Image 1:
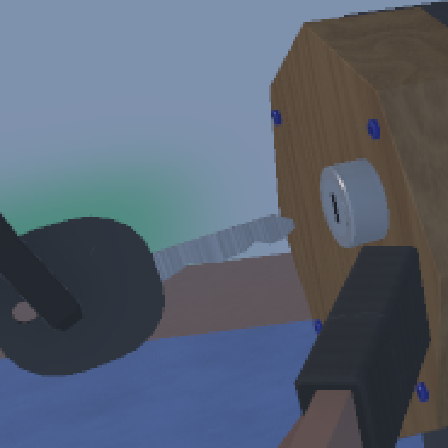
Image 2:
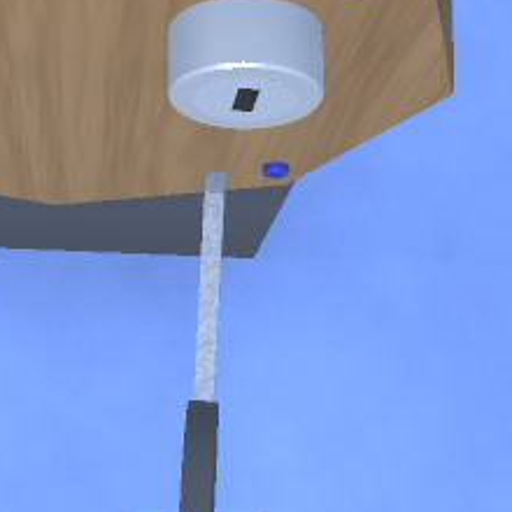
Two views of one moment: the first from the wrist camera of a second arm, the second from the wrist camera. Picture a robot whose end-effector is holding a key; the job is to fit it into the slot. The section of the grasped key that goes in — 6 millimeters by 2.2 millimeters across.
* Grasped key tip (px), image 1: (292, 223)
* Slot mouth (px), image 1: (335, 208)
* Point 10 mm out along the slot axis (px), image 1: (287, 220)
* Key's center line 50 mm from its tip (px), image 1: (14, 315)
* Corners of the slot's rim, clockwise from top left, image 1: (330, 192), (334, 194), (340, 223), (336, 221)
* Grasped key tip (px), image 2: (215, 173)
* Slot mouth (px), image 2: (245, 100)
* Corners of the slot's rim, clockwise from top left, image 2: (238, 87), (260, 89), (252, 111), (231, 110)
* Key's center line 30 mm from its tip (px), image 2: (202, 434)
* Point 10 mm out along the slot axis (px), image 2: (245, 184)
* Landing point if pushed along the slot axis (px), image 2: (216, 103)
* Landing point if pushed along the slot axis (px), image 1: (331, 213)

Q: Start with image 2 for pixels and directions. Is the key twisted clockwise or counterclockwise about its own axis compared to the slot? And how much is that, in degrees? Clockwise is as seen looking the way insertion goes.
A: Counterclockwise, 7°

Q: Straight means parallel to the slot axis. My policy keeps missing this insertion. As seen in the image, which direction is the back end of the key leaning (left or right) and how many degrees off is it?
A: Left, 3 degrees

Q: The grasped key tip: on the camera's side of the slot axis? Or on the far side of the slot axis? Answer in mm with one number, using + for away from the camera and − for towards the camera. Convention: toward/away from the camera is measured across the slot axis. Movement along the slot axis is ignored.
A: 1

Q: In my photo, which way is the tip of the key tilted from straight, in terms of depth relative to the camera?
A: Toward the camera

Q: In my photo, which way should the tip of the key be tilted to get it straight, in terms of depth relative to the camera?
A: Away from the camera

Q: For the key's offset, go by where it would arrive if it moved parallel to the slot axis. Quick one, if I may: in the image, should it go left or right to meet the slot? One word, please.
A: right

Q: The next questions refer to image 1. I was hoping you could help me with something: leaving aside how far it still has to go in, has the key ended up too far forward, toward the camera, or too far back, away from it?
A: back
